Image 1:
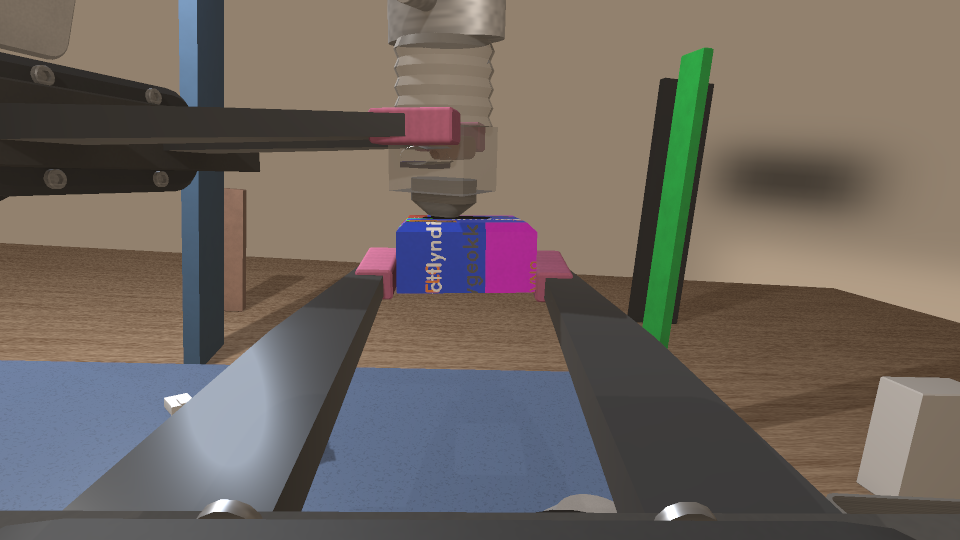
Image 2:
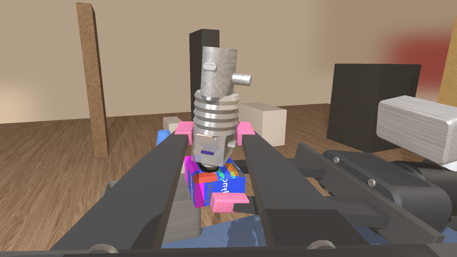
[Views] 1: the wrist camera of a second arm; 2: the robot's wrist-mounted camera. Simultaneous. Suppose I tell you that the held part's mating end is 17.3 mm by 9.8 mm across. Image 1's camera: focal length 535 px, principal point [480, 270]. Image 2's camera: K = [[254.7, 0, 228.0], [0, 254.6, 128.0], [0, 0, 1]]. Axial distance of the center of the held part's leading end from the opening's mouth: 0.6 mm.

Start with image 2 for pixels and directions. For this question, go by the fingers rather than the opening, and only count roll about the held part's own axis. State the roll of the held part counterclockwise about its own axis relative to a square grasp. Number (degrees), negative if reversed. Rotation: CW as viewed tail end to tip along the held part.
-17
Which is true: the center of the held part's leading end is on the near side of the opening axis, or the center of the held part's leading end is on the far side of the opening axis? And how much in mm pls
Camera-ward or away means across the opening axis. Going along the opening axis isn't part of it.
3.1 mm to the near side
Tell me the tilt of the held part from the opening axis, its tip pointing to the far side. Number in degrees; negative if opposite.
-1
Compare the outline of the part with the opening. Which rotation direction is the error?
Clockwise
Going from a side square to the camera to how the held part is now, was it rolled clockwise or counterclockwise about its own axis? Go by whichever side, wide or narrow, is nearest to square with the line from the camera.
clockwise
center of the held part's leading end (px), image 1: [443, 215]
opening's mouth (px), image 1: [457, 217]
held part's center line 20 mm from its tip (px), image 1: [443, 133]
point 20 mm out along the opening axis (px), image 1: [457, 136]
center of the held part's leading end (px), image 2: [212, 166]
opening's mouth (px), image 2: [208, 165]
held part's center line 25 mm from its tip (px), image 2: [215, 122]
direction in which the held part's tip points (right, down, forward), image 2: [-0.09, 0.95, 0.29]
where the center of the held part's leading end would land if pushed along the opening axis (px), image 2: [212, 167]
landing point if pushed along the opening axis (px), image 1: [443, 217]
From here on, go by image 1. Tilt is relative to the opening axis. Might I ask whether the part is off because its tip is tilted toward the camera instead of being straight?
No
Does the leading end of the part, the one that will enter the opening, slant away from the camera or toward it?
away
